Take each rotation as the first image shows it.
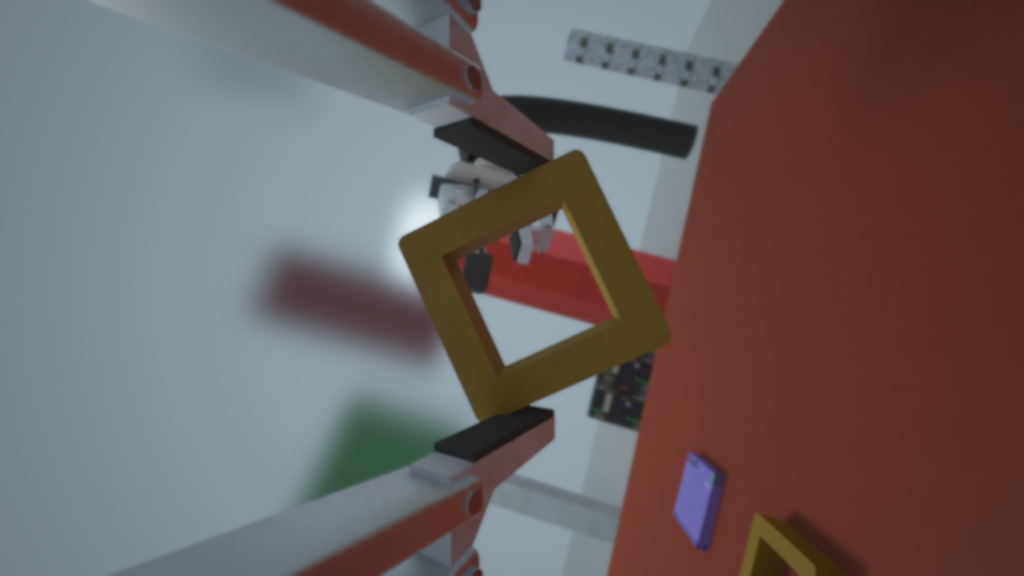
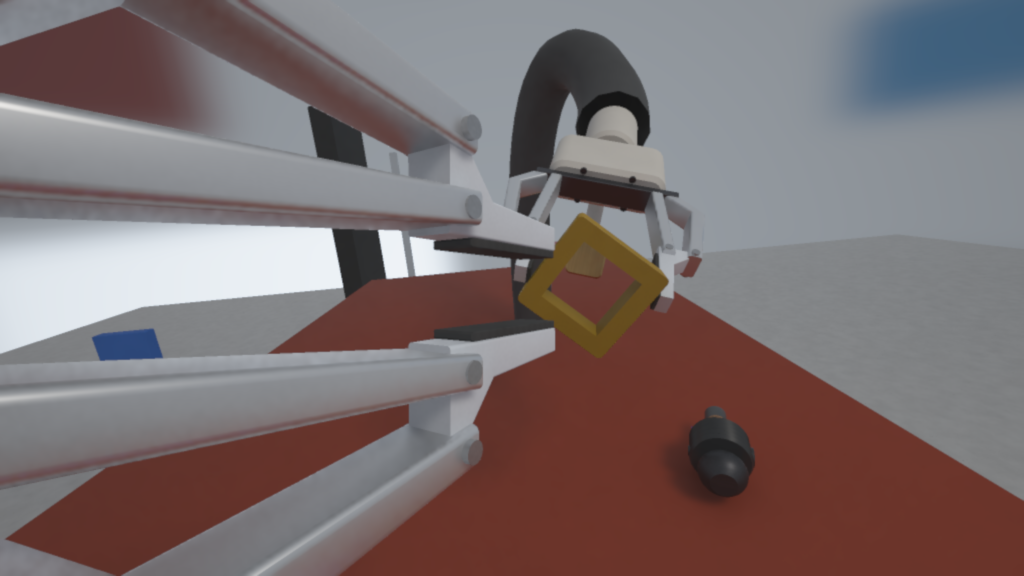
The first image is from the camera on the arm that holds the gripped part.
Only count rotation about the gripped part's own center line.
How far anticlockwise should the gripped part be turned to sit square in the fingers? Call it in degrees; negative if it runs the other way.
-25
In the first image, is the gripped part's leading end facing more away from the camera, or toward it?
Away
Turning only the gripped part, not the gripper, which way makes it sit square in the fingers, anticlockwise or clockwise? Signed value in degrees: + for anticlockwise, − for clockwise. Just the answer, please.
-25
